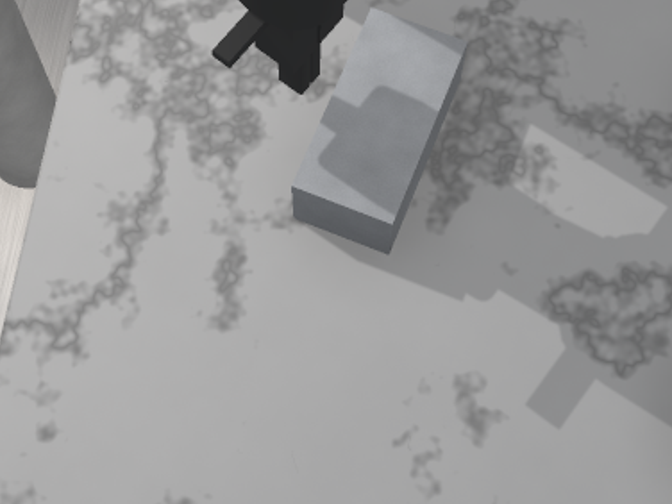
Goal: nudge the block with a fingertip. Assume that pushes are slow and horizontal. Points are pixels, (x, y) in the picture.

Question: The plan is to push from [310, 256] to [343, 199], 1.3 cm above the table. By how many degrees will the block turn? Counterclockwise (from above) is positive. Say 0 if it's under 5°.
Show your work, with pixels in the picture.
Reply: In the picture, it goes mostly up.
The center of mass is at [380, 130]. Projected to the push's height, it's at [379, 138].
The push's line passes through the center of mass.
Pushing up, through the center of mass, slides it with almost no turn.
Answer: 0
